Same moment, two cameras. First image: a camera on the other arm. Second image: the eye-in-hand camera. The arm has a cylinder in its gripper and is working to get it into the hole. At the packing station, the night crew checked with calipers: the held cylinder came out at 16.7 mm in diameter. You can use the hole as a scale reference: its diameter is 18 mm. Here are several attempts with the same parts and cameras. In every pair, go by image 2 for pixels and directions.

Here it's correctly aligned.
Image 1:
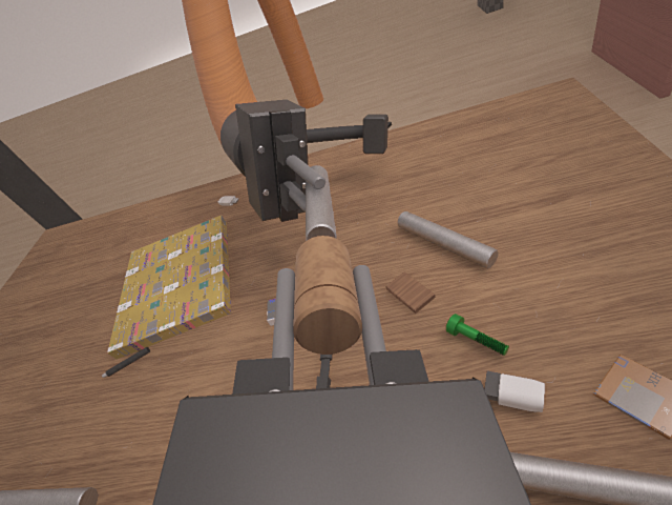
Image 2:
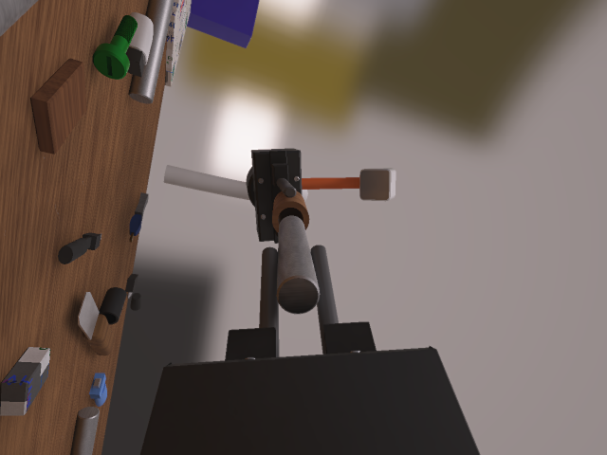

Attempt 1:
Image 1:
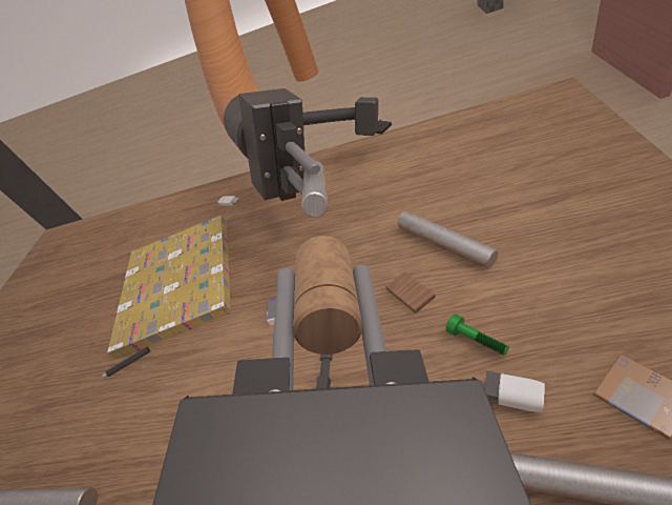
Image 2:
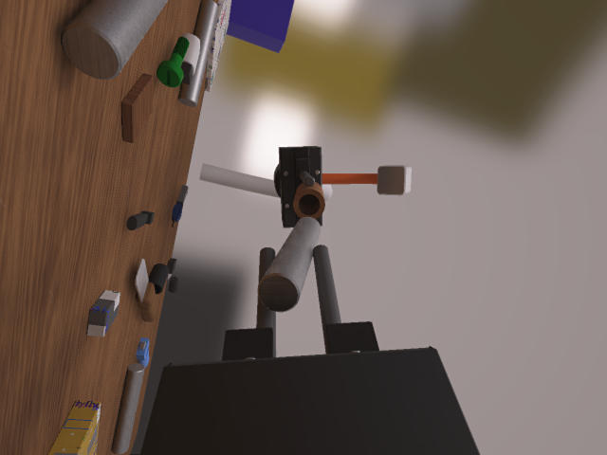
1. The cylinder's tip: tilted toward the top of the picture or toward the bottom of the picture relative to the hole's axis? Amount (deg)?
1° down
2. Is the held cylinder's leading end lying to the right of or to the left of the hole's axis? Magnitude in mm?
0 mm
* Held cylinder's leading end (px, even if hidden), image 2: (308, 229)
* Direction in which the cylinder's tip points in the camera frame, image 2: [0.13, -0.29, 0.95]
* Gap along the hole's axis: 64 mm

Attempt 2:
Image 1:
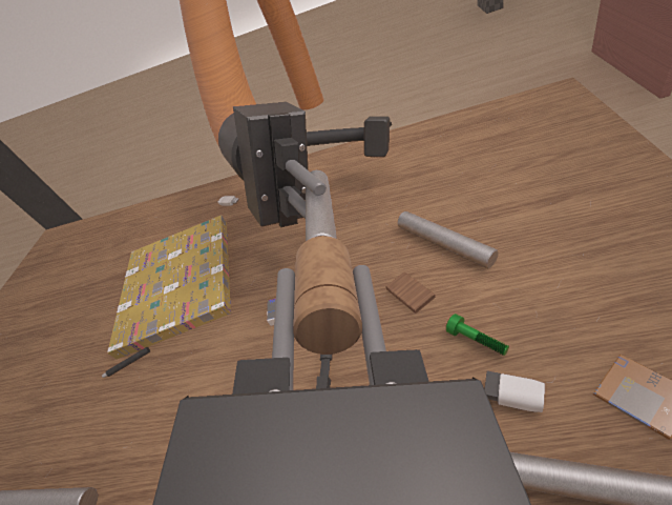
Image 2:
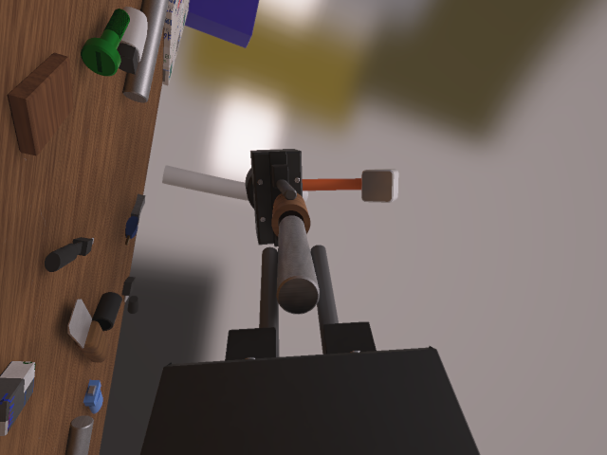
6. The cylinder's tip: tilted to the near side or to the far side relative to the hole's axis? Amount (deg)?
0°
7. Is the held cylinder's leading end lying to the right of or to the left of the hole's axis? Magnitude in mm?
0 mm
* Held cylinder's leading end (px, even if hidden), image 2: (291, 227)
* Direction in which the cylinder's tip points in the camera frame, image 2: [-0.07, -0.30, 0.95]
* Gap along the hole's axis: 11 mm

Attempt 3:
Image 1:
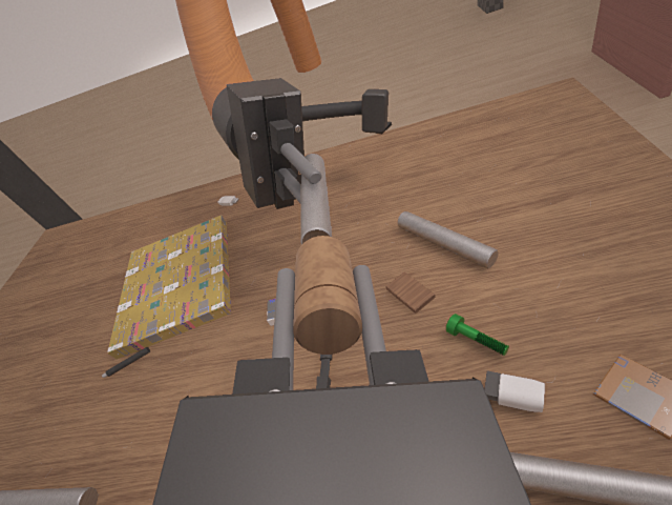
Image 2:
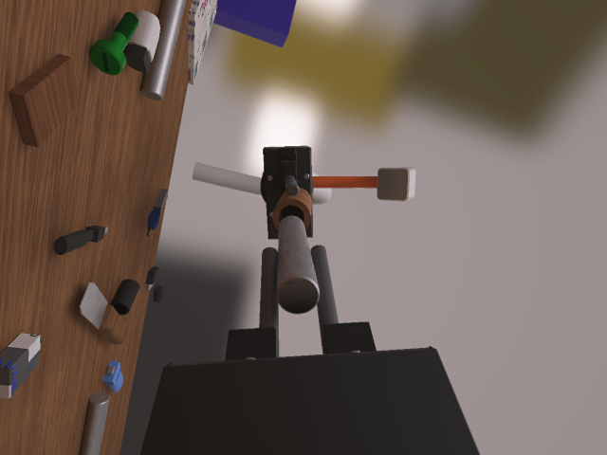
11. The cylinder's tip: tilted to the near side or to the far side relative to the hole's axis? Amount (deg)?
2° to the far side
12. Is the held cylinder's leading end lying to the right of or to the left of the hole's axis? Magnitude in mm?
2 mm right
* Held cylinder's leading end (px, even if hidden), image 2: (291, 227)
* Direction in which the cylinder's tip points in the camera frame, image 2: [-0.07, -0.30, 0.95]
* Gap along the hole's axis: 16 mm
